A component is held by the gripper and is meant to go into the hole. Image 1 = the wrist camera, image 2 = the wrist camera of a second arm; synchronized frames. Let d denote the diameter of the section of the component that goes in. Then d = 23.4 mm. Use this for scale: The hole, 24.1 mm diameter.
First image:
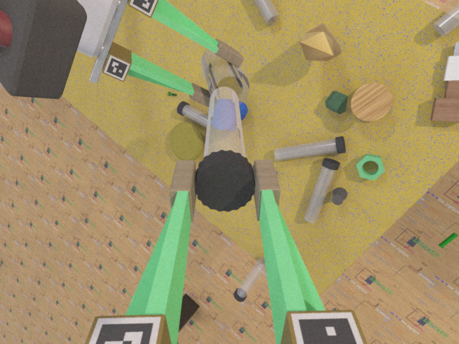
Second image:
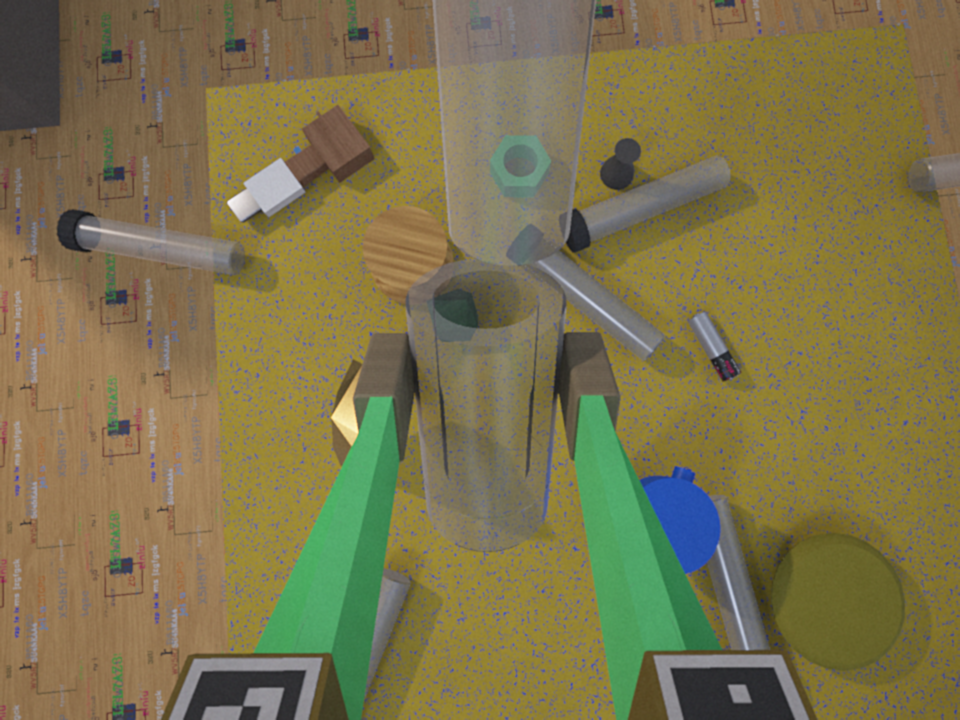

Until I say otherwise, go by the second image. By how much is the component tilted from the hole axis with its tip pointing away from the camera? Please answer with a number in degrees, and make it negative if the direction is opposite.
11
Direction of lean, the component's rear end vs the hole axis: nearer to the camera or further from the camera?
Nearer
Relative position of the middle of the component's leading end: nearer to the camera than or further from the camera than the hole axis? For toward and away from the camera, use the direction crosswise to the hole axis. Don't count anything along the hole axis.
Nearer
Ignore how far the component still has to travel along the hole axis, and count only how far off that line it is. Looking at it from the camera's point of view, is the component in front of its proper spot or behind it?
front
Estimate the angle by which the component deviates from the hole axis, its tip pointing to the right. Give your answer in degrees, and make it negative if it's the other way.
0
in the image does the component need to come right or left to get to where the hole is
left
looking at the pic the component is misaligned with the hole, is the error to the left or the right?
to the right
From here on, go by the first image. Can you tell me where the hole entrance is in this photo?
(229, 89)
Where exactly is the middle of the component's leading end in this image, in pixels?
(224, 100)
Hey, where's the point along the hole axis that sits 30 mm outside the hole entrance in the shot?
(236, 104)
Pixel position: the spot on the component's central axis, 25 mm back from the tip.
(224, 111)
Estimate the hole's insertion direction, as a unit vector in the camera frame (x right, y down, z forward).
[-0.18, -0.63, 0.75]
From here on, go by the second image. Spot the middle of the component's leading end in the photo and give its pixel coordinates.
(508, 230)
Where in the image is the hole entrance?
(486, 297)
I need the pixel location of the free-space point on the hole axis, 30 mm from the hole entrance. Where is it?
(485, 166)
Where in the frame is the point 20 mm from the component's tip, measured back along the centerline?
(511, 134)
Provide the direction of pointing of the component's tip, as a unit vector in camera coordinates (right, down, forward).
[0.01, 0.65, 0.76]
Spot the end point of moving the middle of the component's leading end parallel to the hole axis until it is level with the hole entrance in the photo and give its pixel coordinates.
(507, 314)
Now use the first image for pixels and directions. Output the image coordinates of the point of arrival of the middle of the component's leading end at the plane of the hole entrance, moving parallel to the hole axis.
(220, 90)
